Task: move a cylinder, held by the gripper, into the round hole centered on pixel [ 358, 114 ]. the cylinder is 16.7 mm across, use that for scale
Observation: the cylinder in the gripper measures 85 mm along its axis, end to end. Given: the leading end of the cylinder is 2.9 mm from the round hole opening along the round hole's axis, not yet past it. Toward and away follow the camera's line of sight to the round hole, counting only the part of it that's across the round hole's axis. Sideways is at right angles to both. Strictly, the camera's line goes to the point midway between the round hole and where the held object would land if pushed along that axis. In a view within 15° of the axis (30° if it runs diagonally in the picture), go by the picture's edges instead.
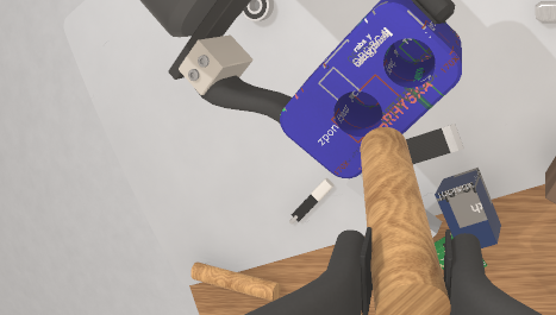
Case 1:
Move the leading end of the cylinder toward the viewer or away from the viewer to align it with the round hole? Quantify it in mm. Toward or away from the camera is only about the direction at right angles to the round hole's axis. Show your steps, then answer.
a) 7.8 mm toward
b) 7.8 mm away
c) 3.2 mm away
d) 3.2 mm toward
Tip at (383, 148), round hole at (358, 114)
Gap along the axis ≈ 2.9 mm
Pushed straight in, it lands at (384, 145)
Its miss has a component of 20.0 px away from the viewer
Scale that way ≈ 2.56 px/mm
Offset = 20.0 / 2.56 = 7.8 mm
Answer: a
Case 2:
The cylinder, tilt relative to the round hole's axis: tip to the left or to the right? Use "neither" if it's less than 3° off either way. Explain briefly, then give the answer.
Tip at (383, 148)
50 mm back along its center line: (397, 226)
If it were straight, that would be at (361, 227)
The difference has a component of 33.7 px to the right
At about 3.67 px/mm, that's 33.7 / 3.67 = 9.2 mm
Its rear end leans asin(9.2 / 50) = 11° that way, so its tip points to the left
Answer: left
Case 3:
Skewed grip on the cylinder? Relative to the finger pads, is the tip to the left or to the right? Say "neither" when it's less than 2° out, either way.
left
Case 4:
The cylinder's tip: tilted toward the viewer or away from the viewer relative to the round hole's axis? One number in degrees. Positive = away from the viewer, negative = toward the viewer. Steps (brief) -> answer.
Tip at (383, 148)
50 mm back along its center line: (397, 226)
If it were straight, that would be at (361, 227)
The difference has a component of 11.2 px toward the viewer
At about 3.03 px/mm, that's 11.2 / 3.03 = 3.7 mm
Its rear end leans asin(3.7 / 50) = 4° that way, so its tip points away from the viewer
Answer: 4
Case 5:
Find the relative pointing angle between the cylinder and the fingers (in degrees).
11
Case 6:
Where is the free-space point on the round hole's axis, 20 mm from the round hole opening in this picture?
(347, 137)
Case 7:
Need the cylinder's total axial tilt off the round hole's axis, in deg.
11
